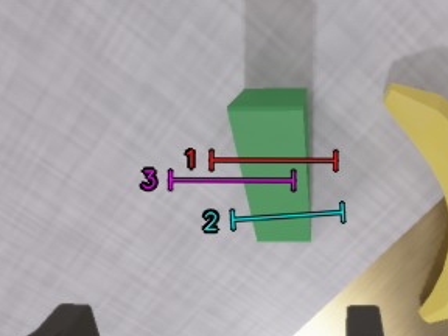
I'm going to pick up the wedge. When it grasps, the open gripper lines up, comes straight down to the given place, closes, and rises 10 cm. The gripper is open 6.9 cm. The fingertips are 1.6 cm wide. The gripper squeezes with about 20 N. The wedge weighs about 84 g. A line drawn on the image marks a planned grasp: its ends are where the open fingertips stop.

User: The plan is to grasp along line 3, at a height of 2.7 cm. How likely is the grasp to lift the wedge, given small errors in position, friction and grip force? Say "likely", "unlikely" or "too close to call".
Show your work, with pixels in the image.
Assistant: Open fingertips: (170, 179) and (293, 180)
Way in: a finger hits the wedge at (295, 168).
Answer: unlikely
